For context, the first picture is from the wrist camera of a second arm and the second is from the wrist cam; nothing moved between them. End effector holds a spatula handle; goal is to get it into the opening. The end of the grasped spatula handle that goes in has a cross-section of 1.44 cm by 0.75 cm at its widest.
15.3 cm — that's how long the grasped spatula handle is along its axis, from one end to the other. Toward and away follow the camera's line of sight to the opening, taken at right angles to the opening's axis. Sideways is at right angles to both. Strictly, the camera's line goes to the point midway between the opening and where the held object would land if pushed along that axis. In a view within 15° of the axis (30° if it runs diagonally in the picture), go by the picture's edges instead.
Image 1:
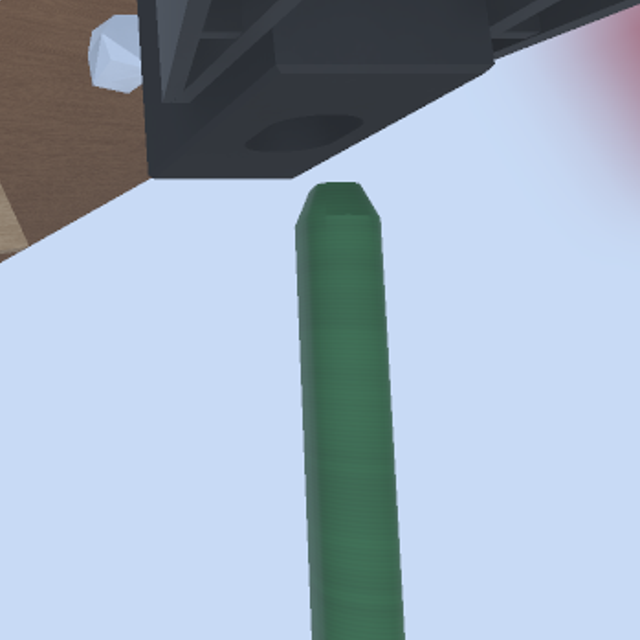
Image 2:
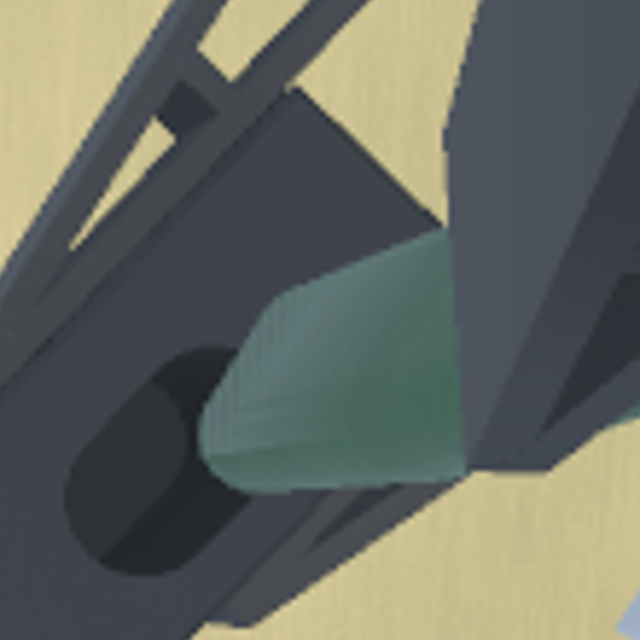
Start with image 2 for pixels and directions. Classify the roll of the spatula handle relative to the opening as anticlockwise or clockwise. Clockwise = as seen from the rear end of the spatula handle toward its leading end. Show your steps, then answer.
Across its leading end, its midline runs from (239, 446) to (308, 335)
Matched to the opening, that would run from (228, 438) to (319, 343)
So it's rolled about 12° anticlockwise
So: anticlockwise
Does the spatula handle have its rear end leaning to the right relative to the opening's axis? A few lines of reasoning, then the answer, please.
Leading end at (274, 390)
50 mm back along its center line: (446, 350)
If it were straight, that would be at (504, 344)
The difference has a component of 57.5 px to the left
At about 19.54 px/mm, that's 57.5 / 19.54 = 2.9 mm
Its rear end leans asin(2.9 / 50) = 3° that way, so its leading end points to the right
So: no
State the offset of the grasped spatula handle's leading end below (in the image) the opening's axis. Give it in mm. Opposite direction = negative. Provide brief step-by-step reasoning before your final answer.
Leading end at (274, 390), opening at (178, 461)
Gap along the axis ≈ 7.9 mm
Pushed straight in, it lands at (247, 396)
Its miss has a component of 65.6 px toward the top of the picture
Scale that way ≈ 14.55 px/mm
Offset = 65.6 / 14.55 = 4.5 mm
So: -4.5
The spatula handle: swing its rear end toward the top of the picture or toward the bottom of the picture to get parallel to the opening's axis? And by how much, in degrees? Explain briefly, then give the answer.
Leading end at (274, 390)
50 mm back along its center line: (446, 350)
If it were straight, that would be at (504, 344)
The difference has a component of 5.7 px toward the bottom of the picture
At about 19.67 px/mm, that's 5.7 / 19.67 = 0.3 mm
Its rear end leans asin(0.3 / 50) = 0° that way
So: 0°
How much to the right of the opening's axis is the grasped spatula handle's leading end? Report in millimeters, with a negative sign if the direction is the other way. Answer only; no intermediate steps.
4.7
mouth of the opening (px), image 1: (301, 134)
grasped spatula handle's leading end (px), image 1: (334, 188)
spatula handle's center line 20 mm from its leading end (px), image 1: (343, 370)
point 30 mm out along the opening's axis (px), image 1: (327, 391)
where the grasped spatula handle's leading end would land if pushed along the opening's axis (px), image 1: (326, 120)
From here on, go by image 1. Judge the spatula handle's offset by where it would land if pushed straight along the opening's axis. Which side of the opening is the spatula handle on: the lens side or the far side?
the lens side
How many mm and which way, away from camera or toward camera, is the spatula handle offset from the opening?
5.9 mm toward the camera.
